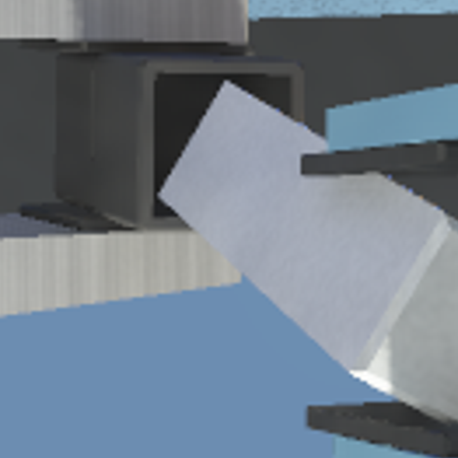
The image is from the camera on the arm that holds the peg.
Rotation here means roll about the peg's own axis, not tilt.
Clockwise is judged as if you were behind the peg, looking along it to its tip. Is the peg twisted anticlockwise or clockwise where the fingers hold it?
Clockwise
